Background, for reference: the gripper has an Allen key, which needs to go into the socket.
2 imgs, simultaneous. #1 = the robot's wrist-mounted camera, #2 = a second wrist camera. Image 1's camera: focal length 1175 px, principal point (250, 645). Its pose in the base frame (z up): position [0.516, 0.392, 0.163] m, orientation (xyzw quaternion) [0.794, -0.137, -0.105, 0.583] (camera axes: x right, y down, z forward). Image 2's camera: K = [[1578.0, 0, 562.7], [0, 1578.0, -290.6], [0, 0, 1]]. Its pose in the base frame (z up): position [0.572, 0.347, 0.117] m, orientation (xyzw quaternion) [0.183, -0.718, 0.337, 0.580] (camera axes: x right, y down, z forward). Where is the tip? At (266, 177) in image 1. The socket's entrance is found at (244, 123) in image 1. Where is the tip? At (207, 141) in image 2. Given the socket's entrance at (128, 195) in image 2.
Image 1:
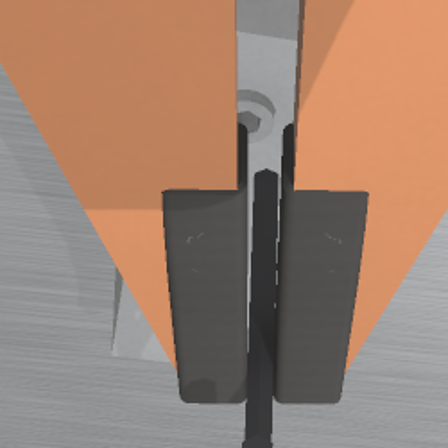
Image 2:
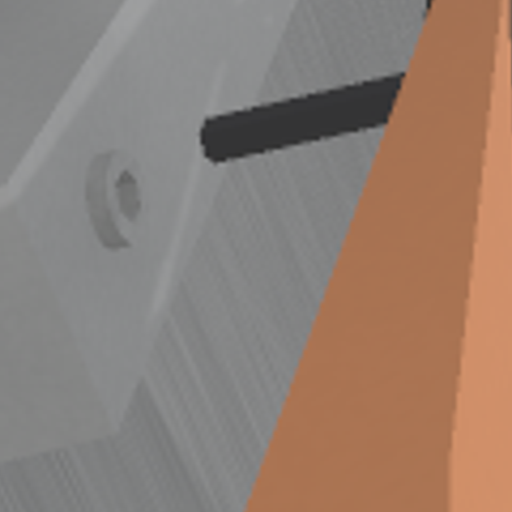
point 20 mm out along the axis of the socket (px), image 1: (243, 275)
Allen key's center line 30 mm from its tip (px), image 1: (258, 416)
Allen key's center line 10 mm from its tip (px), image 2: (343, 110)
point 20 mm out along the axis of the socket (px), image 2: (396, 126)
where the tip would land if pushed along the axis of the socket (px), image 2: (115, 165)
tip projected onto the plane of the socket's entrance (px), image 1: (266, 126)

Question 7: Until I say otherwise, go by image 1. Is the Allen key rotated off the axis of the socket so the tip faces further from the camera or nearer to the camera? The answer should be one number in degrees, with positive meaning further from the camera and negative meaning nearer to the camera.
1

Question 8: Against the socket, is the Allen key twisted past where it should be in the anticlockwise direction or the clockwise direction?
anticlockwise

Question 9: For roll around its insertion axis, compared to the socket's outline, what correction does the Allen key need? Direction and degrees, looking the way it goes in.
Clockwise 11°

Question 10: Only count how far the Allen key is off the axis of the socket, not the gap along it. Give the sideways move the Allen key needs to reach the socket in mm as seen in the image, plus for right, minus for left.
-2.5 mm

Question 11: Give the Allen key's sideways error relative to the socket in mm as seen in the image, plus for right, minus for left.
+2.5 mm

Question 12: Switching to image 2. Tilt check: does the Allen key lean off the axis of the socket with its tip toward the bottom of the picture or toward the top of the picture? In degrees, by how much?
up, 2°
